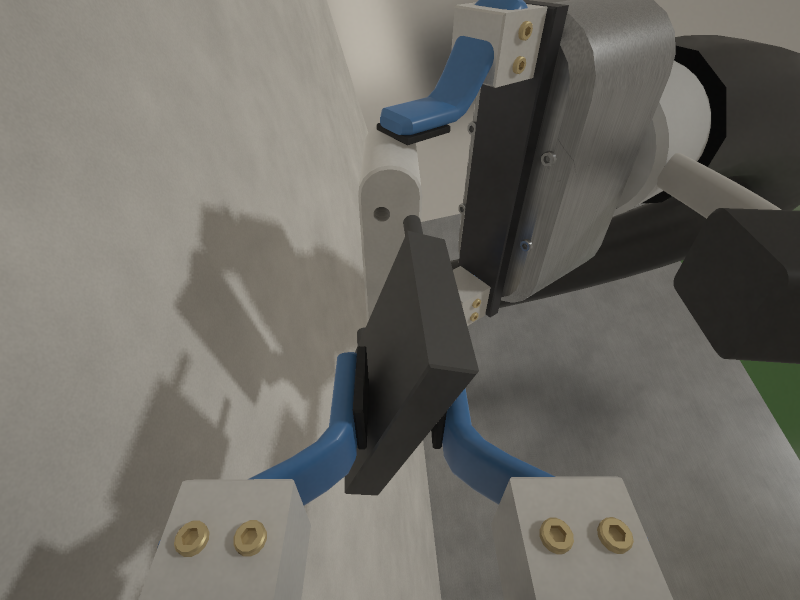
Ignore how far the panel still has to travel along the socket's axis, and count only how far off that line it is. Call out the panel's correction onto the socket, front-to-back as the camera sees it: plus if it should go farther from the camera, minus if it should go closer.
+5 mm
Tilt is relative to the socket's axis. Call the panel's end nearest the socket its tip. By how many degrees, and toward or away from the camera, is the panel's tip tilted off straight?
3 degrees, toward the camera.
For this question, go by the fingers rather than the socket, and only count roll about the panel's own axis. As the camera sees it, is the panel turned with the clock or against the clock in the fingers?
with
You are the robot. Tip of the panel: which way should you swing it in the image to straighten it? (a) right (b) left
a
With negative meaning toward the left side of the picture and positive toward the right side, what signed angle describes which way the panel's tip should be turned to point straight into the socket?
+4°
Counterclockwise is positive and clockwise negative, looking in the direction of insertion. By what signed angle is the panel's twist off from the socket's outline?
-19°
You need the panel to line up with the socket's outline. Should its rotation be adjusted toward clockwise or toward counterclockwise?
It should be adjusted toward counterclockwise.
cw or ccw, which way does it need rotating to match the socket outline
ccw
